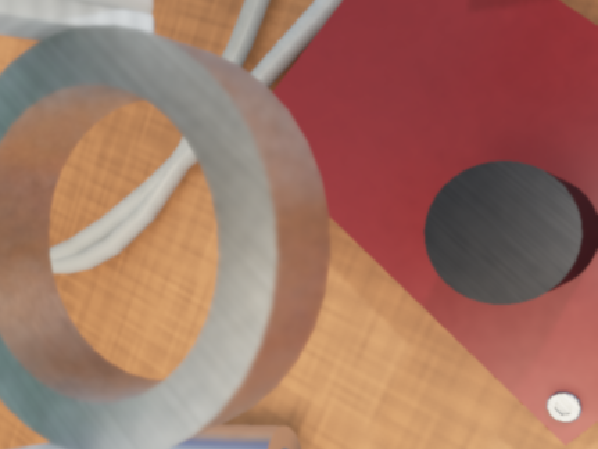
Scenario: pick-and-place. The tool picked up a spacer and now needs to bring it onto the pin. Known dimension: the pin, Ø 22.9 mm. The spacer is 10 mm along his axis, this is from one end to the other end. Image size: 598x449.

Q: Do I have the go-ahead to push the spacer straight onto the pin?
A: Not yet. Shift the spacer 17.1 mm right. Then slide it straight on.
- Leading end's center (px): [150, 240]
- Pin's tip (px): [498, 233]
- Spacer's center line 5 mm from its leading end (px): [117, 243]
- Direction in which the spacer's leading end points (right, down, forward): [0.59, -0.06, 0.81]

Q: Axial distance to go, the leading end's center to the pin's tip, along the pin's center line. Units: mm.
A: Can't tell exactly from nearly end-on: about 63 to 77 mm. A look from the side would help.
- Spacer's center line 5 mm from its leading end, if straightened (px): [117, 241]
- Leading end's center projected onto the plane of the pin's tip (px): [390, 236]
